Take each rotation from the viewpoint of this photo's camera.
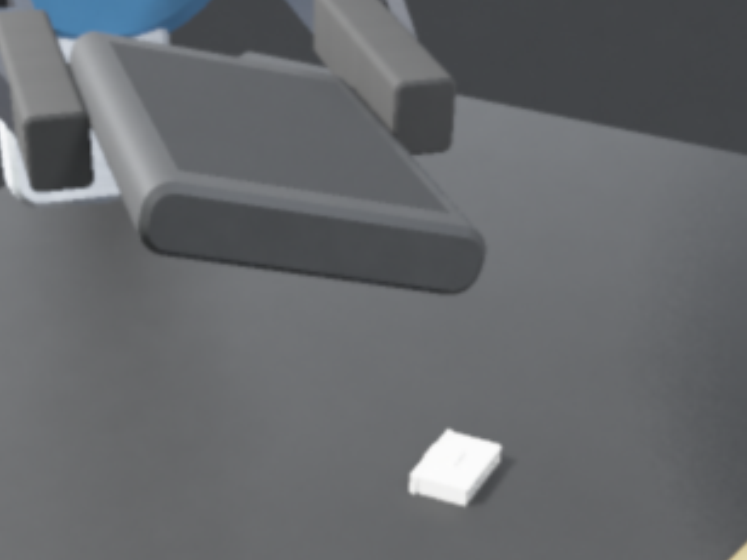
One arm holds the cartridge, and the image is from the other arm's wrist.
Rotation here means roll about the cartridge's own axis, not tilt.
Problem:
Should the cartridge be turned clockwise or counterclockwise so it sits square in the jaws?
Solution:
counterclockwise
